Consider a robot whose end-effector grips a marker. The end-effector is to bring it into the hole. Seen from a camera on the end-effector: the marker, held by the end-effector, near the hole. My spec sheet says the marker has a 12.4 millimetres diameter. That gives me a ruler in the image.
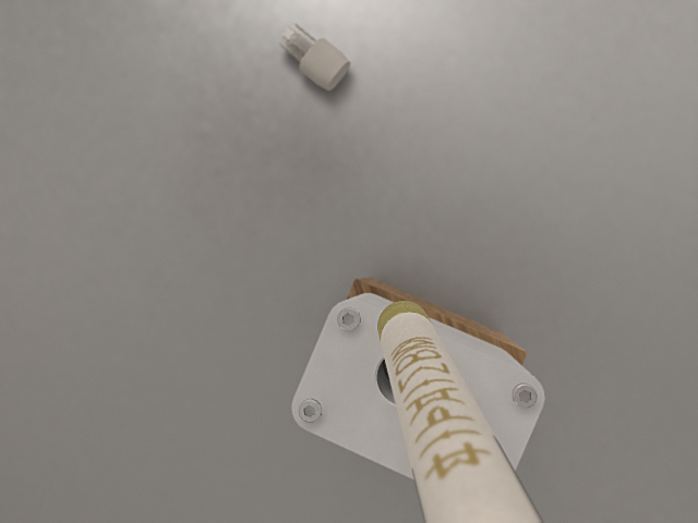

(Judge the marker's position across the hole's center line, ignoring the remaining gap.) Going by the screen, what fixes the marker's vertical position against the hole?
Bring it lower
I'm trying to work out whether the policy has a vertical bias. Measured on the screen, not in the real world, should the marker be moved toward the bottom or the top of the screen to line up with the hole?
Bottom
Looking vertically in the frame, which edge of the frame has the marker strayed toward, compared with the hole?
The top edge
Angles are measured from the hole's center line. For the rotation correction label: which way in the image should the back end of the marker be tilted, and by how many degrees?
Left, 8°
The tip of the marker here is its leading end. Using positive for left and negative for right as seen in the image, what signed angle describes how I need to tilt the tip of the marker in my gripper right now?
-8°
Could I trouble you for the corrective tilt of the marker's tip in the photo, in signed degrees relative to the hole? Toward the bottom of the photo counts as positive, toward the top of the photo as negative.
+11°
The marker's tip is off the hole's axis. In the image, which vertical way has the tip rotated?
Up
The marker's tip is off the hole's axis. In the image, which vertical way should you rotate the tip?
Down
